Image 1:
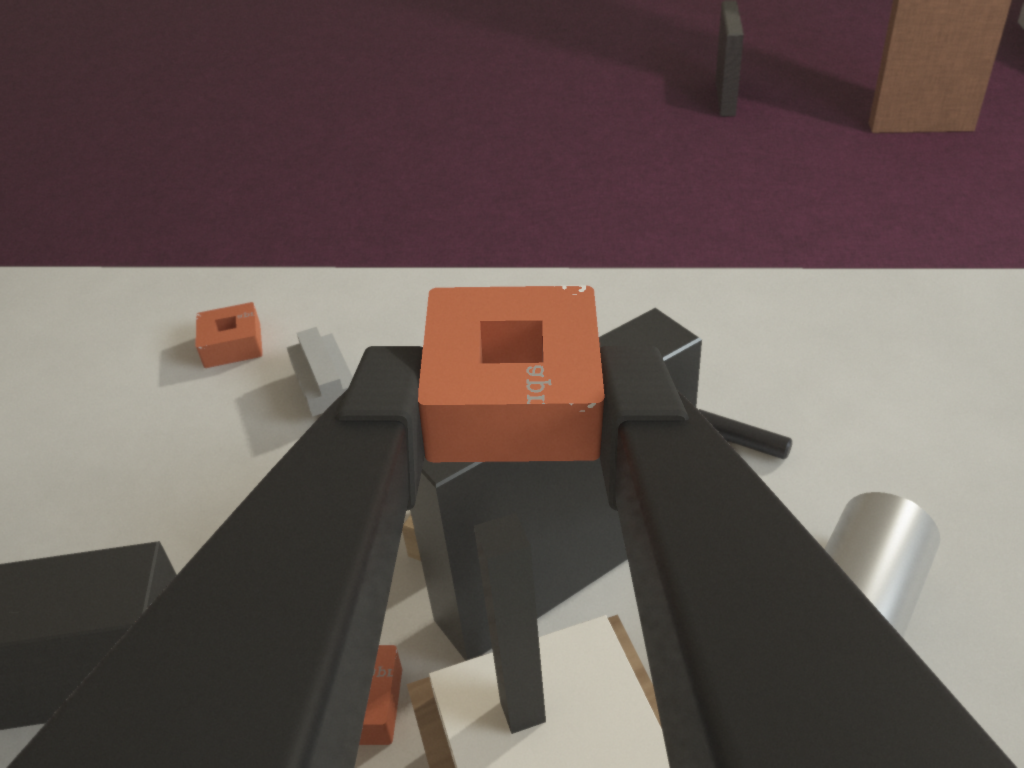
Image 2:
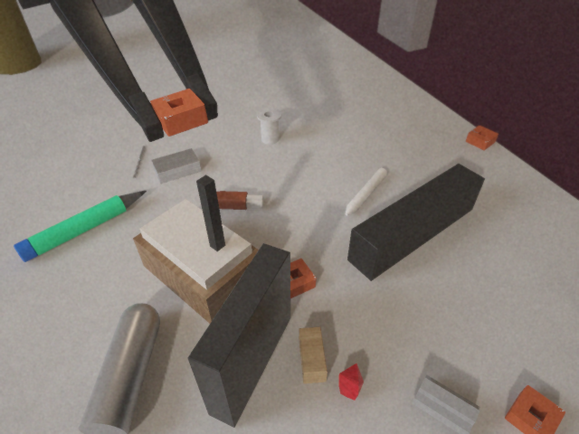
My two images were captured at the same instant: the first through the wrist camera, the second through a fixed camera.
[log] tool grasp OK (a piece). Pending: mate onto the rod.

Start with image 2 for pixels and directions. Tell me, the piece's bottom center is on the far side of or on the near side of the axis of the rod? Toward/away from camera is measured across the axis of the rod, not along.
Far side
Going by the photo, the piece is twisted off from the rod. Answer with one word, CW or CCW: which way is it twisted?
CW
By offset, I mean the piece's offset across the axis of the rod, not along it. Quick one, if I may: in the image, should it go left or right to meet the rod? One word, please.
right
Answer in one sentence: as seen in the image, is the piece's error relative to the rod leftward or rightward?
Its error is leftward.
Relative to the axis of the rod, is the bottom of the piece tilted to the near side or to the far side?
Near side
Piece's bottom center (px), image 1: (512, 400)
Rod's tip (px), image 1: (501, 535)
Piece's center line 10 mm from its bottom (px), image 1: (511, 348)
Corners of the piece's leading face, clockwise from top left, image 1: (435, 345), (590, 343), (600, 461), (424, 463)
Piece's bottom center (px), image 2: (181, 120)
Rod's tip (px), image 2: (205, 180)
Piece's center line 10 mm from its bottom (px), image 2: (177, 104)
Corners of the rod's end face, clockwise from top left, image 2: (196, 180), (205, 174), (214, 179), (204, 186)
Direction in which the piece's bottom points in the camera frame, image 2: [0.07, 0.72, 0.69]
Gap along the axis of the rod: 40.0 mm
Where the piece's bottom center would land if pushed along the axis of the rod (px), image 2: (193, 176)
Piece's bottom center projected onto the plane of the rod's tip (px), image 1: (528, 570)
